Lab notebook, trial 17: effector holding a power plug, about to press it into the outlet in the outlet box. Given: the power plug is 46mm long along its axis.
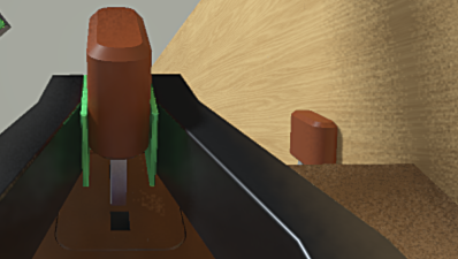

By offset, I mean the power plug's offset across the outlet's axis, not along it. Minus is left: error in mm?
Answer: -0.6 mm
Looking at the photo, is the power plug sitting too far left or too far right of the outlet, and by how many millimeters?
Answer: Too far left, 0.6 mm
